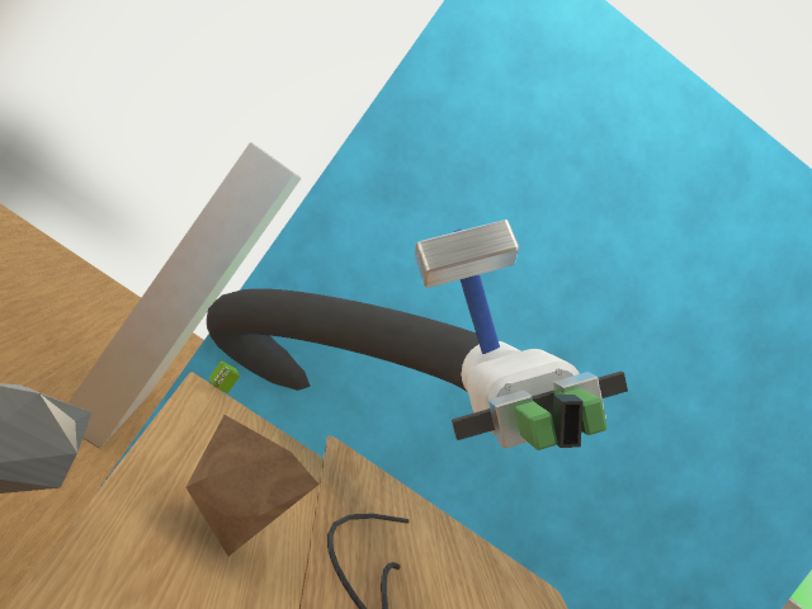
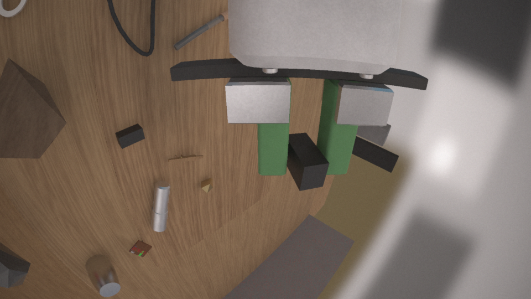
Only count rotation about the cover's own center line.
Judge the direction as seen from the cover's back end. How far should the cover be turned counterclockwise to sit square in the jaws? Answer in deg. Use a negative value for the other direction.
-14
